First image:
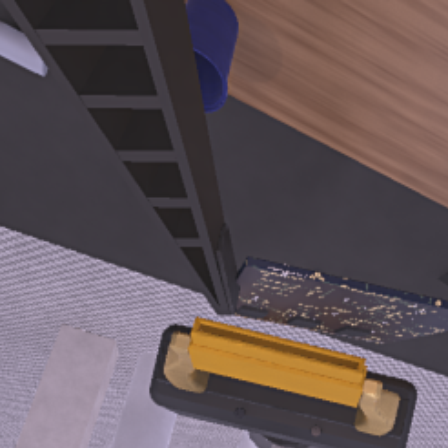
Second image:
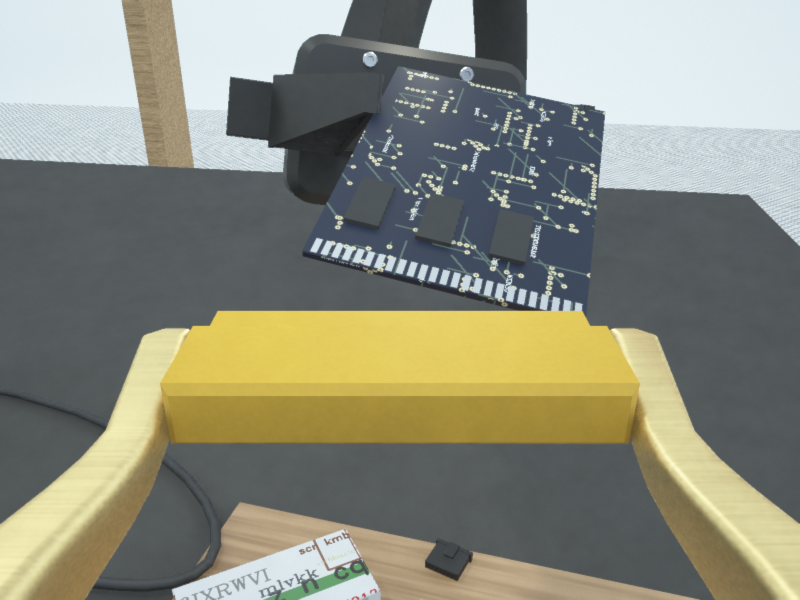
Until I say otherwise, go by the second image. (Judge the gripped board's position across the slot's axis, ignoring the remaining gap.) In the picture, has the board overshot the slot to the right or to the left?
It has overshot to the right.
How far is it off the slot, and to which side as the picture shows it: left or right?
7.1 mm to the right
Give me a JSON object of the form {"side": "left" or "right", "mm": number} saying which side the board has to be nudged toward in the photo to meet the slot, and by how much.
{"side": "left", "mm": 7.1}
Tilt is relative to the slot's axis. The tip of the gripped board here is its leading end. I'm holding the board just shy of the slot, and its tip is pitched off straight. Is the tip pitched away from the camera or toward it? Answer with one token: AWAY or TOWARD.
AWAY
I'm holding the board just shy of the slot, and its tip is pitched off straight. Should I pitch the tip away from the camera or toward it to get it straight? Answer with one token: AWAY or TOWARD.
TOWARD
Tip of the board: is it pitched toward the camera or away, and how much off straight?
Away, 20.2°
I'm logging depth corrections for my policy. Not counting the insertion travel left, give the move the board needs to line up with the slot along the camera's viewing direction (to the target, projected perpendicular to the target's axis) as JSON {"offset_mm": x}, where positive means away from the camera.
{"offset_mm": -0.8}
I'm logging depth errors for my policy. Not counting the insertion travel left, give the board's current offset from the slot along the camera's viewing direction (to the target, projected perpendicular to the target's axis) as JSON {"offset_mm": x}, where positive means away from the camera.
{"offset_mm": 0.8}
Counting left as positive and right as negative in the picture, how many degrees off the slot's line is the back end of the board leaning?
-15.9°
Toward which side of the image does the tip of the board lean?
Left
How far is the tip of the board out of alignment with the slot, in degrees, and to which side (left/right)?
15.9 degrees, left
